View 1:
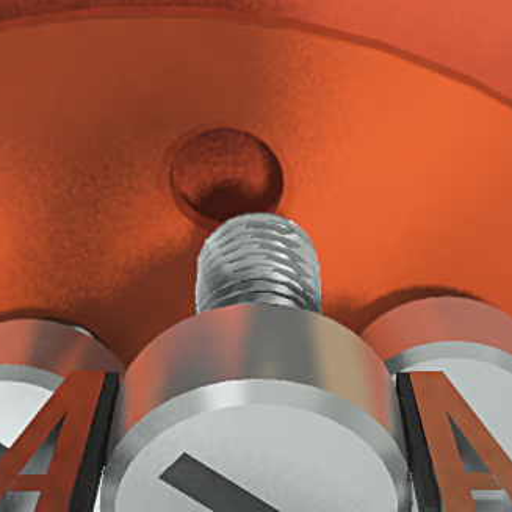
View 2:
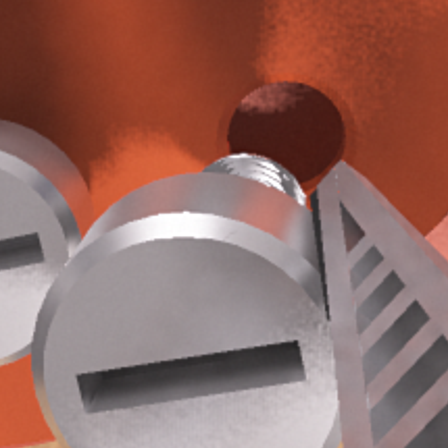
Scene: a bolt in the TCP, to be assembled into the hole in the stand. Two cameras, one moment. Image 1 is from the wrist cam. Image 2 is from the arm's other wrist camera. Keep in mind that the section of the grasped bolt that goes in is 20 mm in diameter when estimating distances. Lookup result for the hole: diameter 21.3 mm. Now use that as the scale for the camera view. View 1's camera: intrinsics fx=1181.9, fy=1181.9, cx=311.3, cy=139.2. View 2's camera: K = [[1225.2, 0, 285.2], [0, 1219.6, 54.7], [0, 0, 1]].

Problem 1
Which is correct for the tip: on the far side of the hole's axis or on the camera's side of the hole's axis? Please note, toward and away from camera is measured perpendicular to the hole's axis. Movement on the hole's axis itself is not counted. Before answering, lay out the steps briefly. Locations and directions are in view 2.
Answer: View 2: tip at (246, 210), hole at (286, 141)
View 1: tip at (258, 262), hole at (225, 186)
Let g be the gap along the axis, d the offset away from view 2's camera, and s the offset to the right in view 2
s ≈ -7.6 mm
In view 2 it looks 10.1 mm out along the axis: 0.28 g + 0.96 d + 0.06 s = 10.1
In view 1 it looks 10.8 mm out along the axis: 0.4 g - 0.76 d - 0.51 s = 10.8
Solving: g = 24.6 mm, d = 3.8 mm
Answer: far side

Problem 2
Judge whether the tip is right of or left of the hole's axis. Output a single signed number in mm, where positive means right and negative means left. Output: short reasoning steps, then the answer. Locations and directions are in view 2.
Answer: Tip at (246, 210), hole at (286, 141)
Gap along the axis ≈ 24.6 mm
Pushed straight in, it lands at (245, 164)
Its miss has a component of 42.6 px left
Scale that way ≈ 5.59 px/mm
Offset = 42.6 / 5.59 = 7.6 mm
Answer: -7.6

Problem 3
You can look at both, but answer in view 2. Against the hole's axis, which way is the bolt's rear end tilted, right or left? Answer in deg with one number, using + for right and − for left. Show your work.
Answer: Tip at (246, 210)
50 mm back along its center line: (200, 346)
If it were straight, that would be at (248, 349)
The difference has a component of 47.7 px left
At about 8.36 px/mm, that's 47.7 / 8.36 = 5.7 mm
Its rear end leans asin(5.7 / 50) = 7° that way, so its tip points right
Answer: -7

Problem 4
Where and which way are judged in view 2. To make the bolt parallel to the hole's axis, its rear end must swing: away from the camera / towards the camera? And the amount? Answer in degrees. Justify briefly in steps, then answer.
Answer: Tip at (246, 210)
50 mm back along its center line: (200, 346)
If it were straight, that would be at (248, 349)
The difference has a component of 5.5 px towards the camera
At about 7.7 px/mm, that's 5.5 / 7.7 = 0.7 mm
Its rear end leans asin(0.7 / 50) = 1° that way, so its tip points away from the camera
Answer: 1 degree away

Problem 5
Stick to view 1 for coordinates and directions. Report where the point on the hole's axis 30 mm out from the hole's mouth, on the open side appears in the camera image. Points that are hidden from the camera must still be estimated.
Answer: (206, 258)

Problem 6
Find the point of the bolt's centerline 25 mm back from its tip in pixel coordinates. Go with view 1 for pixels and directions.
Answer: (258, 353)

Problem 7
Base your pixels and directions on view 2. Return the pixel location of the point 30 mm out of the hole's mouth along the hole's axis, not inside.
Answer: (294, 195)

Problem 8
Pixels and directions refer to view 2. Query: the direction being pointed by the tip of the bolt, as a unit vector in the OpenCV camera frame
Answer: [0.08, -0.20, 0.98]

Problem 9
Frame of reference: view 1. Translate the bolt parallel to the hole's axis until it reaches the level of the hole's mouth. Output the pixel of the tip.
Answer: (268, 202)
